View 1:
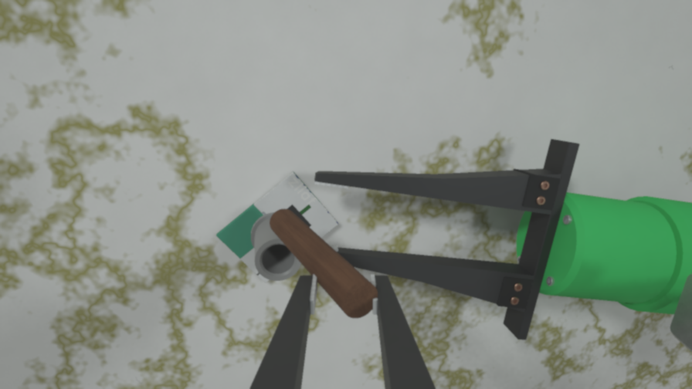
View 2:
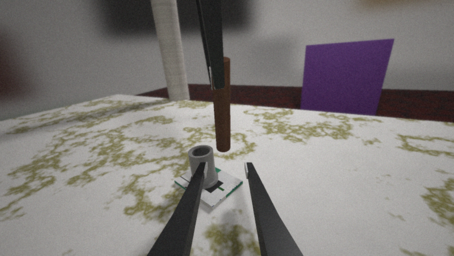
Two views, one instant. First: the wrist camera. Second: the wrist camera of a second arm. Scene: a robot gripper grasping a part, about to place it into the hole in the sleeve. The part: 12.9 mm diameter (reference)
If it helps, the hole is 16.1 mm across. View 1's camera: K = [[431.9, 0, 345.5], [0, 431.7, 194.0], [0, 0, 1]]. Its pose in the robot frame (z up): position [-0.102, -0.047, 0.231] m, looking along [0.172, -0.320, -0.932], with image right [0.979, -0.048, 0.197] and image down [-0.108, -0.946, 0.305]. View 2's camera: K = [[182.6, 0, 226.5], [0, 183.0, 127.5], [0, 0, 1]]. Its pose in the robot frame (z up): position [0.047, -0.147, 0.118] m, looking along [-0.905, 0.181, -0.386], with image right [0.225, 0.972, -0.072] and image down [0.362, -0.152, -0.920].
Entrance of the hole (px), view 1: x=278, y=260
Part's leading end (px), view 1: x=282, y=221
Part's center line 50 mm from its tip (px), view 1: x=325, y=264
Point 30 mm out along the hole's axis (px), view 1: x=282, y=291
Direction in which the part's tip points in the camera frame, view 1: [-0.44, -0.27, 0.85]
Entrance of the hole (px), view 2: x=200, y=150
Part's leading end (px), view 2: x=223, y=147
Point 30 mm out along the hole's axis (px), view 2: x=196, y=120
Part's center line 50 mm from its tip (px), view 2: x=221, y=98
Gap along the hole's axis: 2 mm
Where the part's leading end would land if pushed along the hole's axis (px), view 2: x=223, y=149
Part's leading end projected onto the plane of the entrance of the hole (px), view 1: x=282, y=220
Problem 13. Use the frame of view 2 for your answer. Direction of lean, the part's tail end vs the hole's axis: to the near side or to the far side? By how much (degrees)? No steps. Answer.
Near side, 15°
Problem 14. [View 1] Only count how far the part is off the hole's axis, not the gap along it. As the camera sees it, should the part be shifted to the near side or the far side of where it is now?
the far side
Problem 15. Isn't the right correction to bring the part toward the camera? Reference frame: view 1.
No
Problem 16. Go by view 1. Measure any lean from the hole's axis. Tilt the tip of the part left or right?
Right
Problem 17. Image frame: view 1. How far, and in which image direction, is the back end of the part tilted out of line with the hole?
15° to the right
